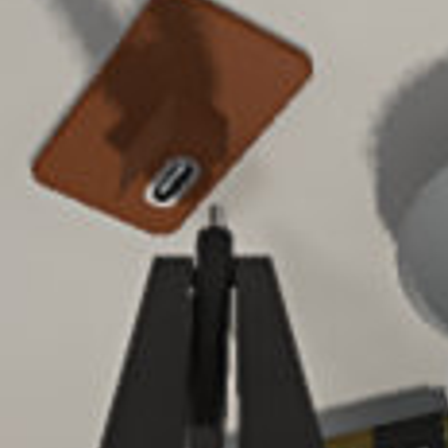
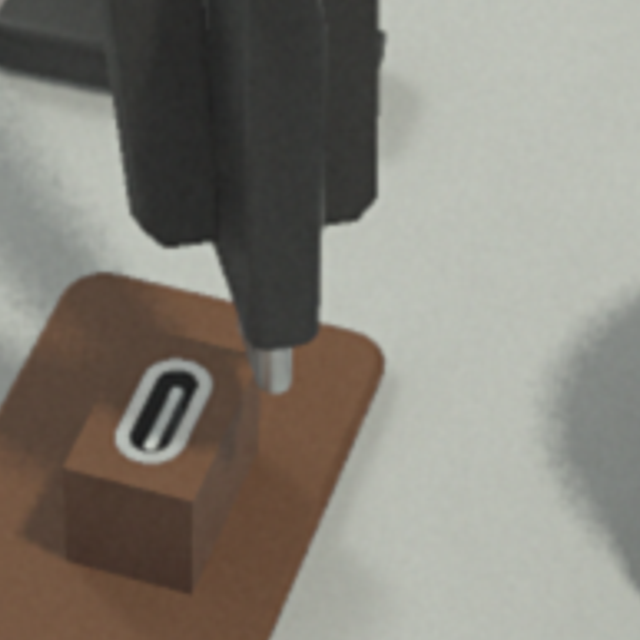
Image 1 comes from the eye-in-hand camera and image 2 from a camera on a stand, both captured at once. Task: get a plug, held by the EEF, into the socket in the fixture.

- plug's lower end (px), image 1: (217, 222)
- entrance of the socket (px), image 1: (172, 182)
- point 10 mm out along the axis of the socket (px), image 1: (169, 229)
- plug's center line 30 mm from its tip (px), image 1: (207, 384)
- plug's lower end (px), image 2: (263, 355)
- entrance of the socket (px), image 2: (163, 410)
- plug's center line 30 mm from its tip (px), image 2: (265, 35)
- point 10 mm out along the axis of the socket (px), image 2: (164, 313)
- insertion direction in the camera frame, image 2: [0.03, 0.70, 0.71]
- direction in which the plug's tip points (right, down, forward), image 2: [0.06, 0.68, 0.73]
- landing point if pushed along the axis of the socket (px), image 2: (261, 415)
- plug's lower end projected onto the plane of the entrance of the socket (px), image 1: (217, 193)

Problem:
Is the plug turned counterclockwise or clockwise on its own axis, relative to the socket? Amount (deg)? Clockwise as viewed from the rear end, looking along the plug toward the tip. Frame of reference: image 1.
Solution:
counterclockwise, 32 degrees

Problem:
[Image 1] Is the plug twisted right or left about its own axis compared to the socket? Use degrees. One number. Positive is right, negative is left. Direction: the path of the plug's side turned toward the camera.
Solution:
-32

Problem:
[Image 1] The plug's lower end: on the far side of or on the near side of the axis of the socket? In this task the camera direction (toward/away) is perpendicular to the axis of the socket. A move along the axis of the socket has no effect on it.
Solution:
far side

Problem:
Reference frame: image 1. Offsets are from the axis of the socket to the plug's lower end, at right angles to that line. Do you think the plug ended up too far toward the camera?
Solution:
No

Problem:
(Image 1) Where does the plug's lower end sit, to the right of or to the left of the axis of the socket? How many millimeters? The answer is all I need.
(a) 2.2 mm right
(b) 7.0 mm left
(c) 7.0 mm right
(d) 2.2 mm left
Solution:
c

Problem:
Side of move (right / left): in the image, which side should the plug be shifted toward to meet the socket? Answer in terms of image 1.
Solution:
Left

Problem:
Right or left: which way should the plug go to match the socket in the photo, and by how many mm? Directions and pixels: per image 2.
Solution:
Left, 7.3 mm

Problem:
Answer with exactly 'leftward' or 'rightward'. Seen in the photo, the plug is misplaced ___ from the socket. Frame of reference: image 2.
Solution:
rightward

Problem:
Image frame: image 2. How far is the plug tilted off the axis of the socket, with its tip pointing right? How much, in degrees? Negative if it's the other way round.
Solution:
+1

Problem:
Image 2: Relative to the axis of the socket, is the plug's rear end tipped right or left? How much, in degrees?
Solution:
left, 1 degree
